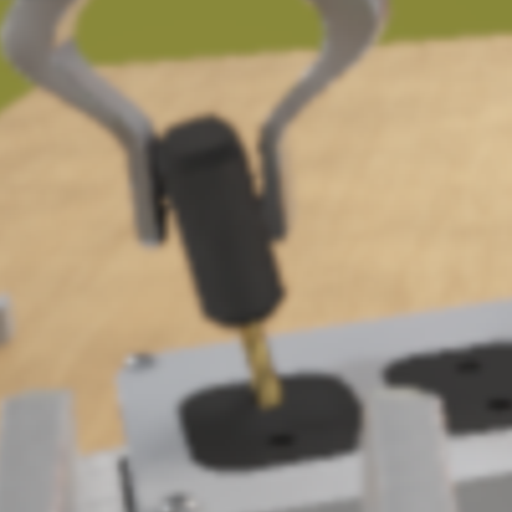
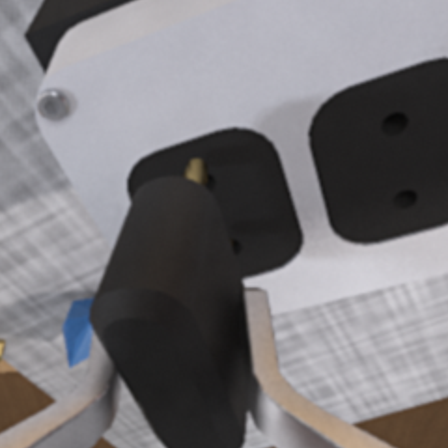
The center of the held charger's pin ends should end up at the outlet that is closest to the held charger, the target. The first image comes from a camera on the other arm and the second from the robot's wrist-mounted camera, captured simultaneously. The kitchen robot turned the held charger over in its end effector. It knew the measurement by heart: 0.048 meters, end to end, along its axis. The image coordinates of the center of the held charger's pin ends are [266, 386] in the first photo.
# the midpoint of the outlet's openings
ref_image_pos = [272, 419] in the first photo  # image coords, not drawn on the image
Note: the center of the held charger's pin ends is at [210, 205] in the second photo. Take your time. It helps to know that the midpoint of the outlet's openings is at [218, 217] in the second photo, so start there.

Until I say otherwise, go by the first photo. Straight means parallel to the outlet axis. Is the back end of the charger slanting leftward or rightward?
It slants leftward.

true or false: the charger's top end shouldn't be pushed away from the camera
true

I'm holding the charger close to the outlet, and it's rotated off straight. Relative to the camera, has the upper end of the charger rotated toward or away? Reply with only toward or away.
away

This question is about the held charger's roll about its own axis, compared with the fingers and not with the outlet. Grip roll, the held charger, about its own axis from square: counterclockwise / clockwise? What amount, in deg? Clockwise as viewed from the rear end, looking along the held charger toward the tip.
Counterclockwise, 18 degrees

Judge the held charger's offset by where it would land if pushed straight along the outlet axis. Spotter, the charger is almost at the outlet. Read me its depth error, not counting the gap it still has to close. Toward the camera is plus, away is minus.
-6.3 mm

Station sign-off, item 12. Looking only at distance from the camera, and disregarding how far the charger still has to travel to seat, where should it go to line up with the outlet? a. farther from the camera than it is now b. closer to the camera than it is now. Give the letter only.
b

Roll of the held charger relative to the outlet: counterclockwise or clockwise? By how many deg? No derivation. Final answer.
Clockwise, 3 degrees

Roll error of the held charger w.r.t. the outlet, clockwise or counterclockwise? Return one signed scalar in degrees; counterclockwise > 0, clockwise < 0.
-3
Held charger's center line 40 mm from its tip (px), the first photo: [207, 177]
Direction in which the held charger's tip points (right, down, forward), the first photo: [0.27, 0.92, 0.28]
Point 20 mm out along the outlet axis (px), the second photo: [223, 281]
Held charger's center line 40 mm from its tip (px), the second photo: [179, 357]
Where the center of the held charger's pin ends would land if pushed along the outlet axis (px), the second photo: [210, 195]
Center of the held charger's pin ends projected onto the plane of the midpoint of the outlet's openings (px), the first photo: [268, 405]

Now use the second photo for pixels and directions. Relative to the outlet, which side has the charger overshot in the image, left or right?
Left

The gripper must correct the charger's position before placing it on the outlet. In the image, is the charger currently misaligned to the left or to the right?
To the left

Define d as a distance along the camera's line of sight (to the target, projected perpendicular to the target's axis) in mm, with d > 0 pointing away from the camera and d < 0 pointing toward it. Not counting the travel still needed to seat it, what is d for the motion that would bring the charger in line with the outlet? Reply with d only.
6.1

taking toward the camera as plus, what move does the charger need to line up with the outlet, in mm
-6.1 mm
